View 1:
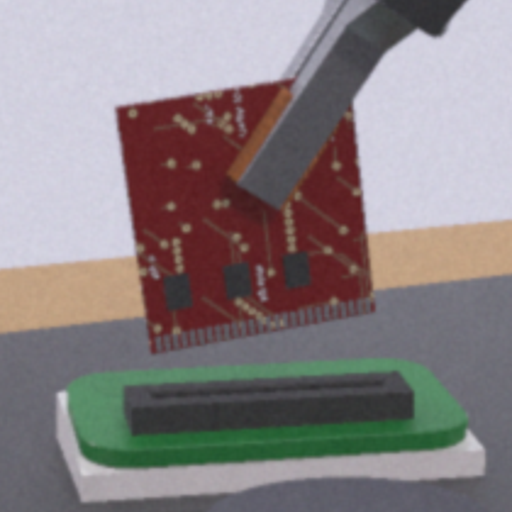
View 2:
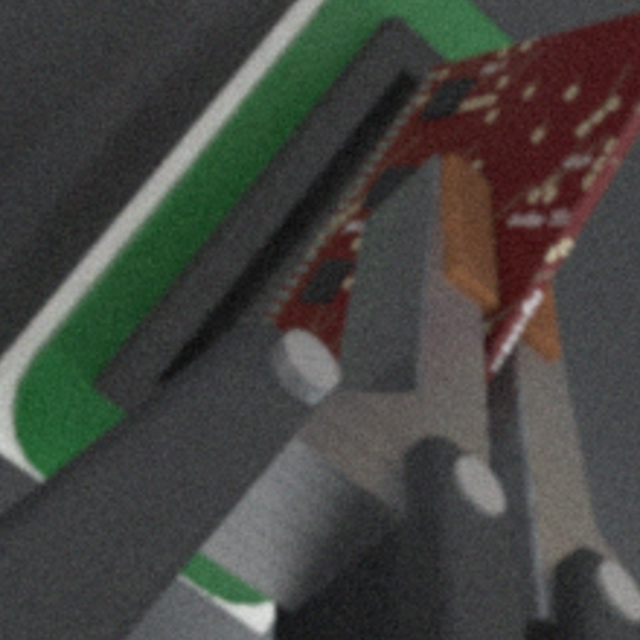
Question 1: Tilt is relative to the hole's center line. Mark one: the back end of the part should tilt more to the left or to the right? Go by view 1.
right
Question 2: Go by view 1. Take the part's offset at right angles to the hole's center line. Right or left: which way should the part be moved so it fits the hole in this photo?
right
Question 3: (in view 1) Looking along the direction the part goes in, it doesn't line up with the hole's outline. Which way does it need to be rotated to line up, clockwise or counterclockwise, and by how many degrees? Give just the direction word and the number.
clockwise 1.5
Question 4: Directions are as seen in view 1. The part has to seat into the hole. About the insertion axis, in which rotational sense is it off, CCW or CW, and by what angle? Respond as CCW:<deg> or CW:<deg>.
CCW:1.5
